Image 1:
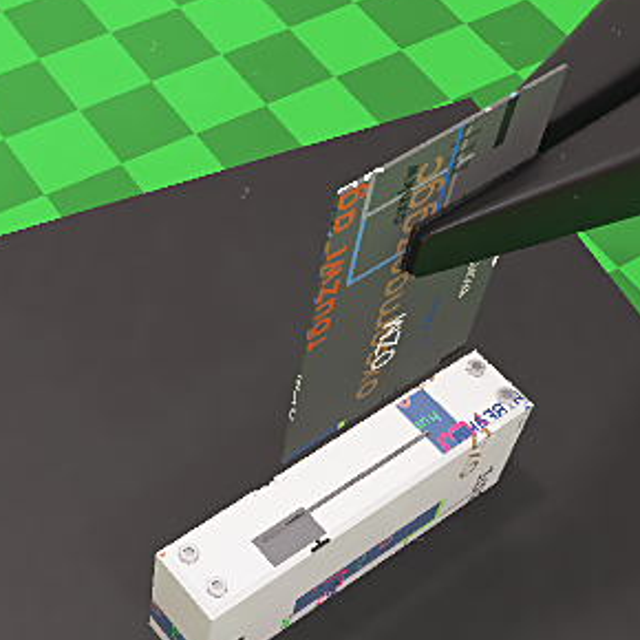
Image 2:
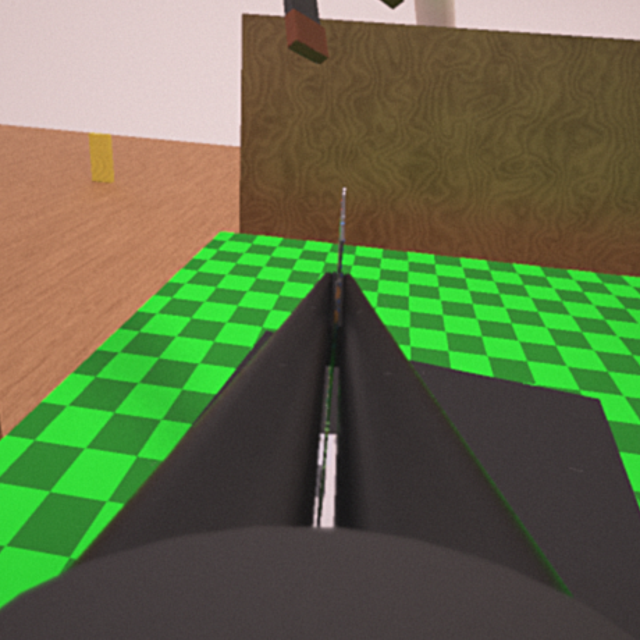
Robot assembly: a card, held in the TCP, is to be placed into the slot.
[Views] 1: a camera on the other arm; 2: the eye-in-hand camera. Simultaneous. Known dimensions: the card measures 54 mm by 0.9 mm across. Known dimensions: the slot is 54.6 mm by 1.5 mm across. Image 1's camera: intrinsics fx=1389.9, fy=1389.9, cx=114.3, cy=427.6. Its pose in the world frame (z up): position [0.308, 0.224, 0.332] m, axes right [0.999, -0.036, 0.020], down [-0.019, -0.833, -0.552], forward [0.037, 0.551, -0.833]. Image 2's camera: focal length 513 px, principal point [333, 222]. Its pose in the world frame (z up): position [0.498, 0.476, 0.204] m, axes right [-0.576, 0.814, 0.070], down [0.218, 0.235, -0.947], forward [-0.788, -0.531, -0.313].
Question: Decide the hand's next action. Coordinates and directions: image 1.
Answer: It's lined up and straight, so guide it straight in.
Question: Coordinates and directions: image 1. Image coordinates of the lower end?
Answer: [374, 404]
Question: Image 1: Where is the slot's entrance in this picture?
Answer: [348, 484]
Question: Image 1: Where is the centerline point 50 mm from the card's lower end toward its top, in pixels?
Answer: [417, 260]
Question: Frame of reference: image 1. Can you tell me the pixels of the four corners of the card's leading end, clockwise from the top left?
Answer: [285, 458], [456, 349], [458, 352], [287, 461]
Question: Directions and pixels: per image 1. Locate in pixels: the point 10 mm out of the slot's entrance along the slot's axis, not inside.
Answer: [355, 463]
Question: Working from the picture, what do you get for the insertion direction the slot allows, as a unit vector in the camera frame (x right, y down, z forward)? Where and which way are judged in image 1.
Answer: [-0.02, 0.55, 0.83]
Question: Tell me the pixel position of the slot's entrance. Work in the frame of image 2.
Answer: [318, 527]
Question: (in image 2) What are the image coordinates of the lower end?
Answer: [324, 450]
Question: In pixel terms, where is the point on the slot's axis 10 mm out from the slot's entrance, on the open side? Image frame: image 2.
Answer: [320, 505]
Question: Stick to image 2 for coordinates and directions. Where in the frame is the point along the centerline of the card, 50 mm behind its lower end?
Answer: [334, 319]
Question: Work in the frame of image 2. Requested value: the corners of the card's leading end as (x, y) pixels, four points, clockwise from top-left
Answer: [326, 402], [328, 402], [322, 513], [319, 512]
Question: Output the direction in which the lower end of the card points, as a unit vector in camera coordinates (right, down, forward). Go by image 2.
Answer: [-0.07, 0.95, 0.30]
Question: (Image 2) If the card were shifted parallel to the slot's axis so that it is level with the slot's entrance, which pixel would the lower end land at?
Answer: [318, 527]
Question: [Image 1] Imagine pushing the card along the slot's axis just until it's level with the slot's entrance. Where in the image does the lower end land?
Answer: [349, 484]
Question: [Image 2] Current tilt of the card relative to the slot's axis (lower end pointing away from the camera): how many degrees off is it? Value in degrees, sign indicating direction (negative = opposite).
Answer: -0.7
